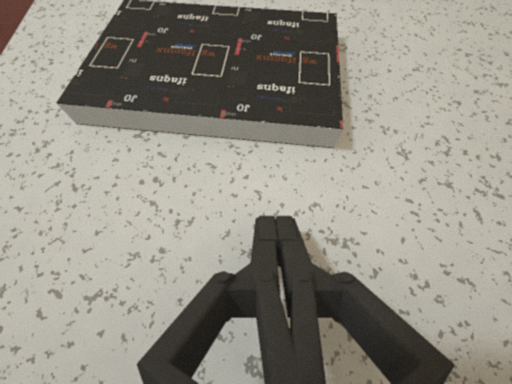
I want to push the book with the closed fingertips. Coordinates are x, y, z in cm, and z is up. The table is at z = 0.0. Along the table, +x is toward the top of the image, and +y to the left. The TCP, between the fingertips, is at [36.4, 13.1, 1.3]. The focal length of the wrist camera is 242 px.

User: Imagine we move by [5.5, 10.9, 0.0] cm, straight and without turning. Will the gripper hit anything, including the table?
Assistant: No
